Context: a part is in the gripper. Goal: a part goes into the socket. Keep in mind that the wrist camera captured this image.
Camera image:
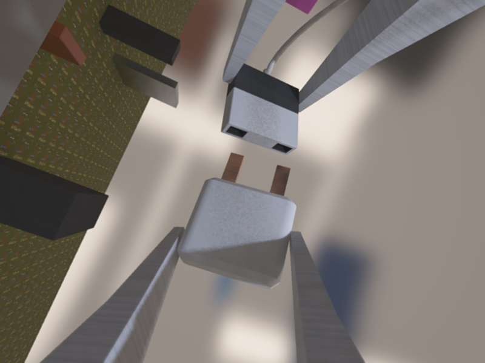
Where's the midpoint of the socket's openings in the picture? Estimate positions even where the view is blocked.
(260, 140)
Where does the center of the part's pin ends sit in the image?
(260, 161)
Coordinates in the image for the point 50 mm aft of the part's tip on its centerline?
(227, 268)
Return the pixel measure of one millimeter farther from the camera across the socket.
1.3
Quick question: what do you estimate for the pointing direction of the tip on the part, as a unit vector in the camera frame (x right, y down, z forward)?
[0.28, -0.84, 0.47]
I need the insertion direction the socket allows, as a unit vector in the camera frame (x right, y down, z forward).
[0.10, -0.91, 0.40]
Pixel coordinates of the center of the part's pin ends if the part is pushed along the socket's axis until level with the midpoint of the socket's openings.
(260, 156)
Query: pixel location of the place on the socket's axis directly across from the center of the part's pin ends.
(259, 146)
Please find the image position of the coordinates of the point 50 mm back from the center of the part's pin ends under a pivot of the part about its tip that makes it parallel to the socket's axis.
(250, 274)
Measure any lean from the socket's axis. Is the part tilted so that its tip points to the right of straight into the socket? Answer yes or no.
yes
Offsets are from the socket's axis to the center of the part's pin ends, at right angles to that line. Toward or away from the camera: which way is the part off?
Away from the camera
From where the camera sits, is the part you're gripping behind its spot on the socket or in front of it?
Behind
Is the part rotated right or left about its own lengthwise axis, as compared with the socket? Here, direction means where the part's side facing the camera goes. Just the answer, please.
Left
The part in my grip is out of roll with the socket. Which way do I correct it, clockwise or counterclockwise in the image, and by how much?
Clockwise, by 25°.
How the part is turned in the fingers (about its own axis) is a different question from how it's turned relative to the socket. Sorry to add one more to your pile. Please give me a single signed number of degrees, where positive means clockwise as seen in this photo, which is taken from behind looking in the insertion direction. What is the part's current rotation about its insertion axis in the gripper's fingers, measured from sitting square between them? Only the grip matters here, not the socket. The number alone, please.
7
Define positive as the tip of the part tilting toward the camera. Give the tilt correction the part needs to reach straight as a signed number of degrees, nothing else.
6
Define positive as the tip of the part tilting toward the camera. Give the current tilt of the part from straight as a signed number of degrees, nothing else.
-6
